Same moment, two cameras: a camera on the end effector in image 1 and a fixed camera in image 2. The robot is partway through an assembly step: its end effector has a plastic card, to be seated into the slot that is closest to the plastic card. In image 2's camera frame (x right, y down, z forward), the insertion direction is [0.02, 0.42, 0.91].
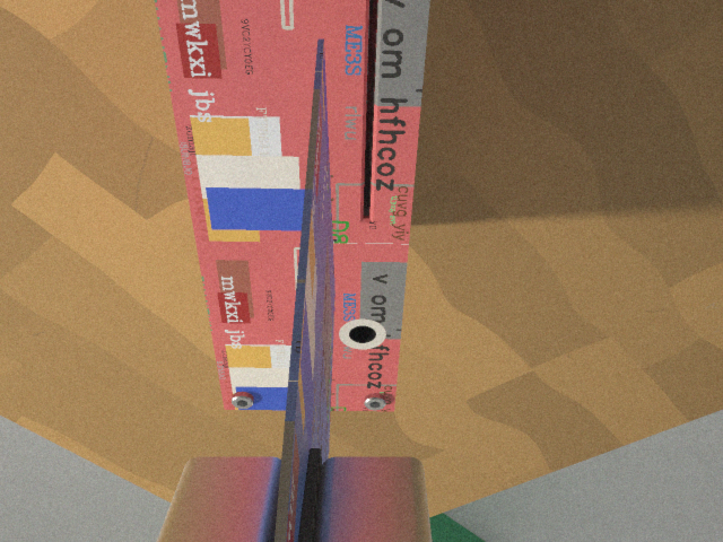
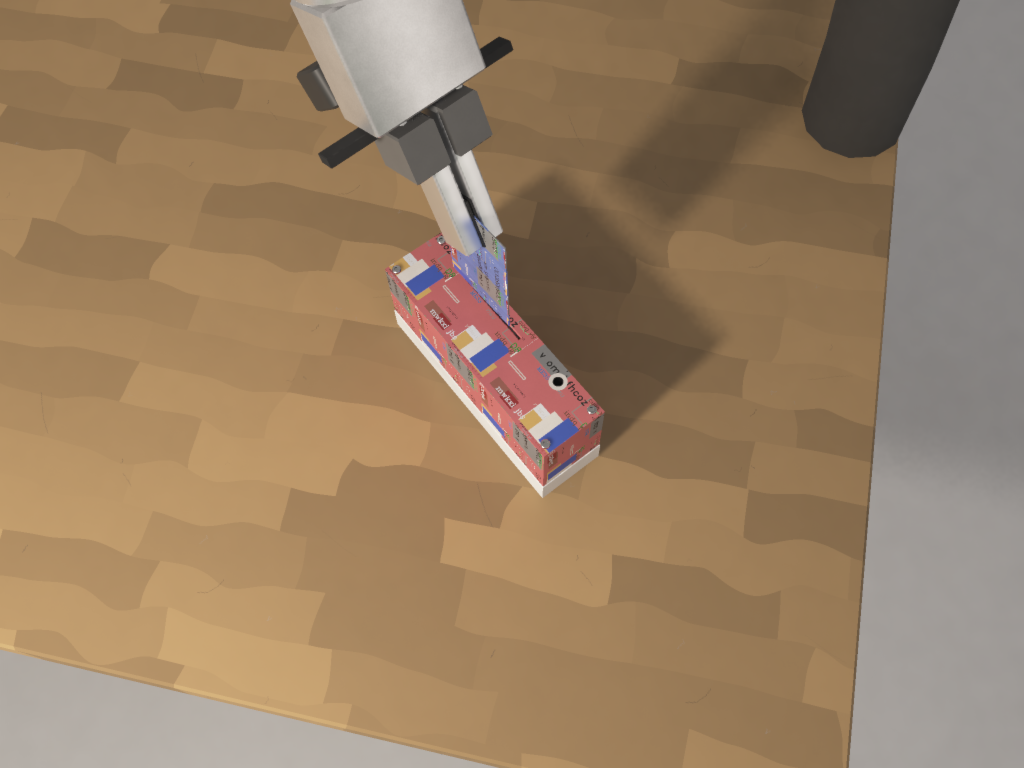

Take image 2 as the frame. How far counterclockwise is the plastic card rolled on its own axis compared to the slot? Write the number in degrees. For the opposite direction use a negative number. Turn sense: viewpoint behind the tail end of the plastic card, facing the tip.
2

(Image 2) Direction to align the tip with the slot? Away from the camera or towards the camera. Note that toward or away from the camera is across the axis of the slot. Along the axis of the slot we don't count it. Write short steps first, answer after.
Image 2: tip at (481, 295), slot at (493, 308)
Image 1: tip at (327, 183), slot at (370, 113)
Let g be the gap along the axis, d the offset away from image 2's camera, and s the offset to the right in image 2
s ≈ -6.7 mm
In image 2 it looks 8.2 mm out along the axis: 0.49 g + 0.87 d + 0.01 s = 8.2
In image 1 it looks 11.6 mm out along the axis: 0.57 g - 0.67 d + 0.48 s = 11.6
Solving: g = 22.4 mm, d = -3.1 mm
So: away

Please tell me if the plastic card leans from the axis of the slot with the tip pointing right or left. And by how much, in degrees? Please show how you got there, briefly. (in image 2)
Tip at (481, 295)
50 mm back along its center line: (476, 251)
If it were straight, that would be at (477, 251)
The difference has a component of 0.5 px left
At about 1.78 px/mm, that's 0.5 / 1.78 = 0.3 mm
Its tail end leans asin(0.3 / 50) = 0° that way
So: 0°
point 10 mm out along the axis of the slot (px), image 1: (370, 145)
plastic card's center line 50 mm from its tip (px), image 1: (313, 439)
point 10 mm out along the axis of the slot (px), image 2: (492, 300)
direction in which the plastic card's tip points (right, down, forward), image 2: [0.02, 0.41, 0.91]
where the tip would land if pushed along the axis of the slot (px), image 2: (482, 313)
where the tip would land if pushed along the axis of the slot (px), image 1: (331, 107)

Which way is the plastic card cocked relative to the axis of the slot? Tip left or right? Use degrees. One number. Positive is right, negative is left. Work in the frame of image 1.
0

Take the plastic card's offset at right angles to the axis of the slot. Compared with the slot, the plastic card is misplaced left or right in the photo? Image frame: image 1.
Left

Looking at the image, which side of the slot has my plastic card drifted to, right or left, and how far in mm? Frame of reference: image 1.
Left, 7.3 mm
